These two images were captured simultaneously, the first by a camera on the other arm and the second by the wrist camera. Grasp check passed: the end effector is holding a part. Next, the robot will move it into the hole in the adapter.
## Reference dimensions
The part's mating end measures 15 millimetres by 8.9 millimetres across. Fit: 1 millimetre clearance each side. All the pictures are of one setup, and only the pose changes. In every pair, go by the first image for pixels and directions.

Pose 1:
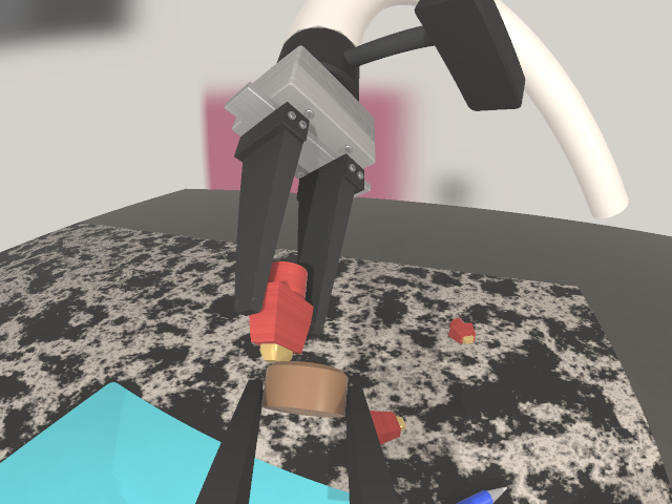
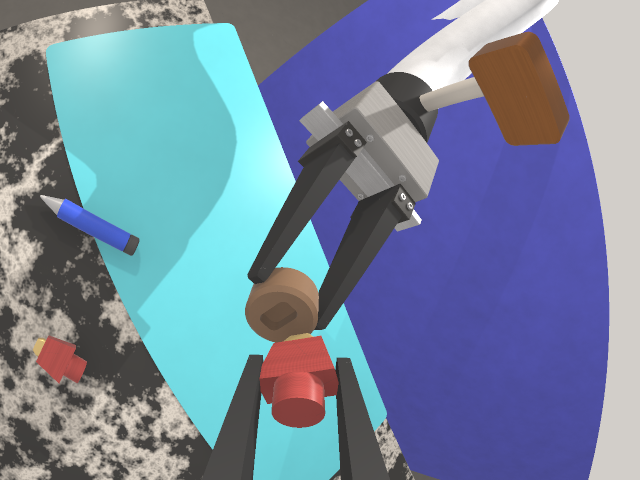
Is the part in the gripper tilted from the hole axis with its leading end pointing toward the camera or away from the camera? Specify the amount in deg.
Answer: away, 1°
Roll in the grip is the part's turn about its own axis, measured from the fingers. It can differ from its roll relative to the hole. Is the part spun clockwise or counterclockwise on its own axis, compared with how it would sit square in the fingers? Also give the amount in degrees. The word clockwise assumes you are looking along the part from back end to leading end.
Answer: counterclockwise, 15°
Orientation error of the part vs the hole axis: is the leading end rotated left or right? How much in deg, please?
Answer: right, 2°
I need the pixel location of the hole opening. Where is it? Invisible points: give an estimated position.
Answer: [311, 370]
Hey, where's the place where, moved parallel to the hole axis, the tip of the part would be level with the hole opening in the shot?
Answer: [275, 365]

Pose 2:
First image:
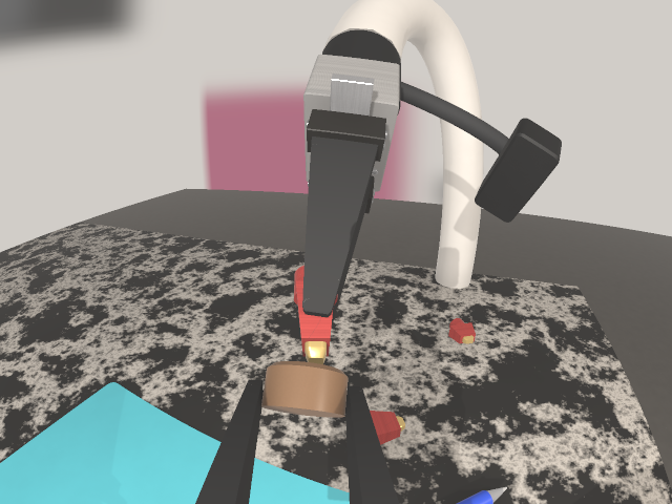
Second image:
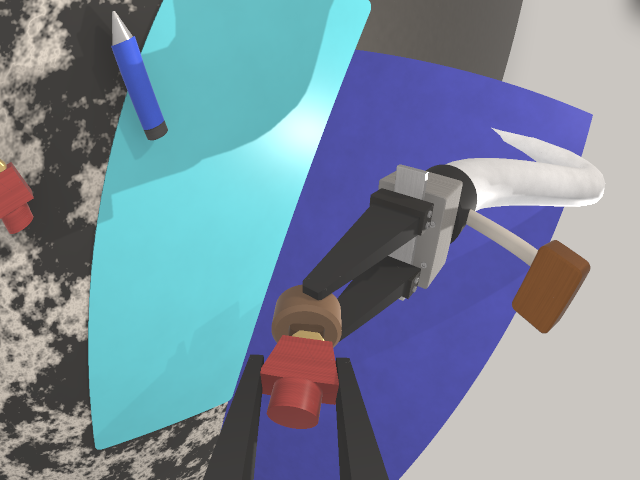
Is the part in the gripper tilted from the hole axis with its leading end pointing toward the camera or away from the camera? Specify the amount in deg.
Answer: toward, 6°
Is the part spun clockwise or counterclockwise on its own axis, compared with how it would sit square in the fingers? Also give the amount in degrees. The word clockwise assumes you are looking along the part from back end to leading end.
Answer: counterclockwise, 1°
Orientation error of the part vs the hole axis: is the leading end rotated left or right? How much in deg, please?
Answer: right, 6°
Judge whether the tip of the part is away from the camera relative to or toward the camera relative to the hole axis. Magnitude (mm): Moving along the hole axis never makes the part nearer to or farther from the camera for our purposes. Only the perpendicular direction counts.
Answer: toward, 1 mm
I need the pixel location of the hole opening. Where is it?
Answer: [311, 370]
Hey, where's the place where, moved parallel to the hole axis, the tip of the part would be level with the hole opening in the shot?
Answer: [315, 370]

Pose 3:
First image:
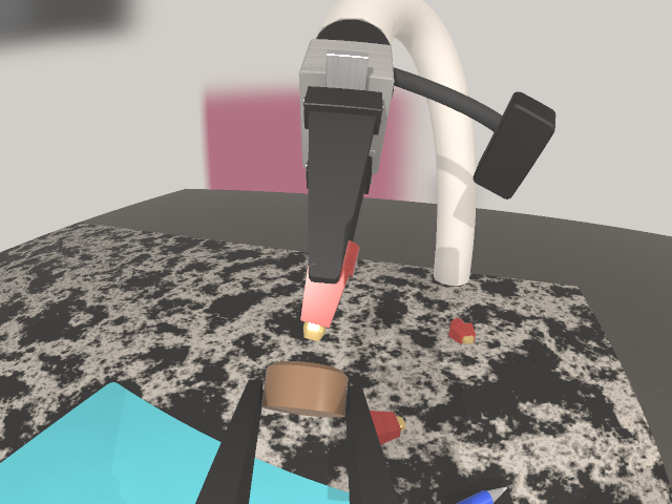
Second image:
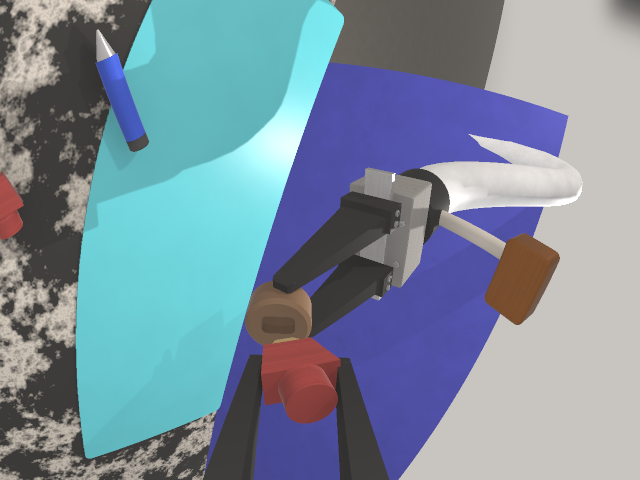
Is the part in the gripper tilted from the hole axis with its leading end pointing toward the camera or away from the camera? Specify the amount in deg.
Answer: away, 17°
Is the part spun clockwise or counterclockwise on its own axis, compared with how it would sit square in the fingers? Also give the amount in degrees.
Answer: counterclockwise, 3°
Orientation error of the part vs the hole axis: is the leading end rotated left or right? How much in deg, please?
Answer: left, 8°
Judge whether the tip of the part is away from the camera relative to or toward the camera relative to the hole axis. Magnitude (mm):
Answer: toward, 4 mm
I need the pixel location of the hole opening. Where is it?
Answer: [311, 370]
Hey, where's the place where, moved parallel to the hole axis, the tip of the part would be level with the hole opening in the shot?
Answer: [308, 368]

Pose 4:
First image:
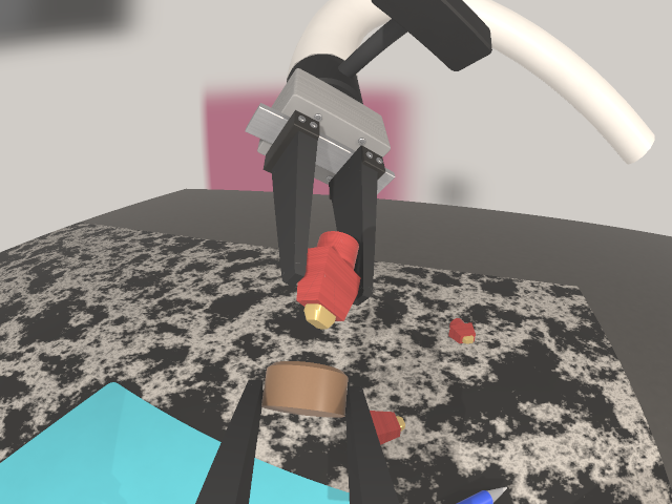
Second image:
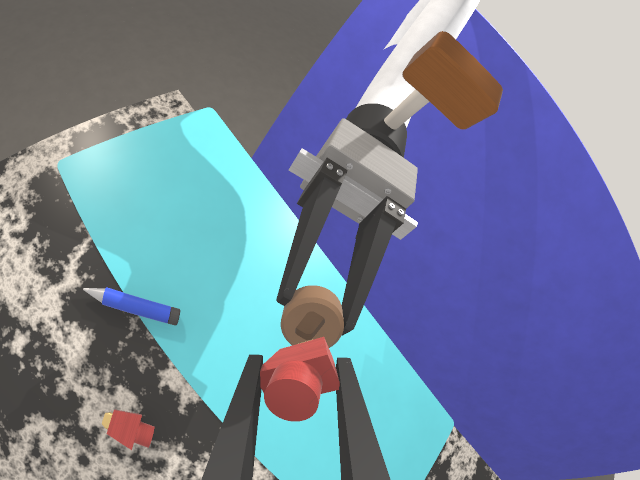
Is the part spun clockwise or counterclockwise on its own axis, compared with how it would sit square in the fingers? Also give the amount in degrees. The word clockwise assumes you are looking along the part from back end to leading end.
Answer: counterclockwise, 24°
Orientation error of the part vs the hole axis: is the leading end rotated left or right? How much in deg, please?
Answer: left, 8°
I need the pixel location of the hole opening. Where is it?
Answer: [311, 370]
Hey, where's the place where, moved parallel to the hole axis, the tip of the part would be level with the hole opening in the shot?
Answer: [312, 370]

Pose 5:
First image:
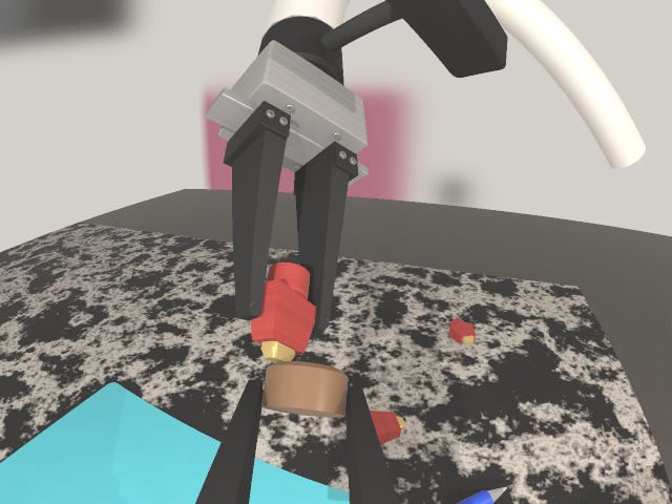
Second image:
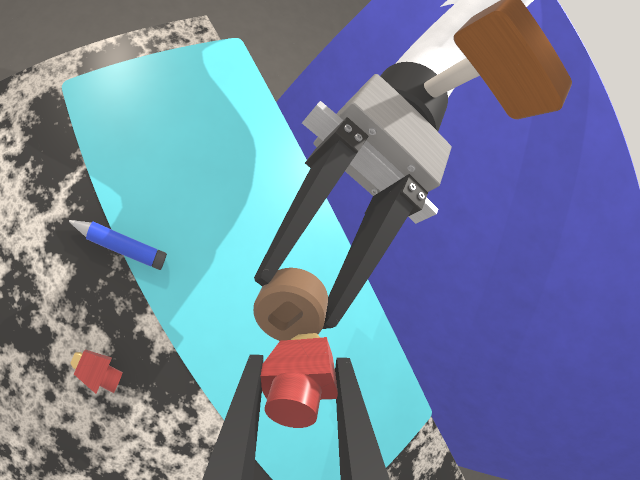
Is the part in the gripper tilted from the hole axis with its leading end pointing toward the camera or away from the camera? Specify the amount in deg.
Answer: toward, 3°
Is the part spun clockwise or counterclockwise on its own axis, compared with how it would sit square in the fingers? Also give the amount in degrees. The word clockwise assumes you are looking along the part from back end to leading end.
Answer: counterclockwise, 17°
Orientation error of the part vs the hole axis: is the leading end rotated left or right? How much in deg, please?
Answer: right, 1°
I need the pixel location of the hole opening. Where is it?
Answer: [311, 370]
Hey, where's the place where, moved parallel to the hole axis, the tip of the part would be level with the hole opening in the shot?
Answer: [276, 366]

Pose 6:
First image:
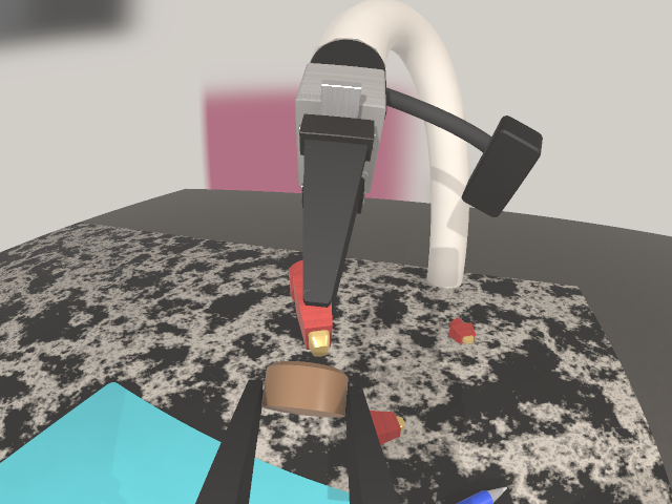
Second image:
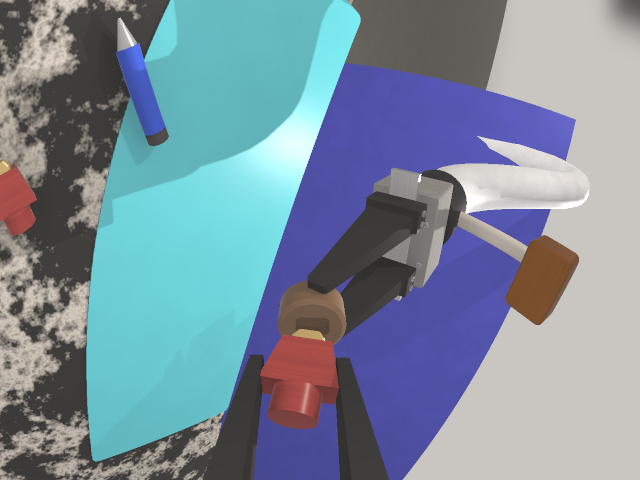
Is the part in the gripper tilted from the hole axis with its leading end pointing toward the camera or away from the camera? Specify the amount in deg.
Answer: toward, 9°
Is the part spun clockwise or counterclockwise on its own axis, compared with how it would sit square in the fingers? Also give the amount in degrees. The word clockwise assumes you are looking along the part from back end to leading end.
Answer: counterclockwise, 1°
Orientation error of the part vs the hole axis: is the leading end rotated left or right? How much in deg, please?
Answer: right, 14°
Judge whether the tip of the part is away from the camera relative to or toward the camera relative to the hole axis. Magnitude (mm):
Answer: away, 1 mm
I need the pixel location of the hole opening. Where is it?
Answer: [311, 370]
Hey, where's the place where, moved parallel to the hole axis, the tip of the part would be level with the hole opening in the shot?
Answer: [318, 371]
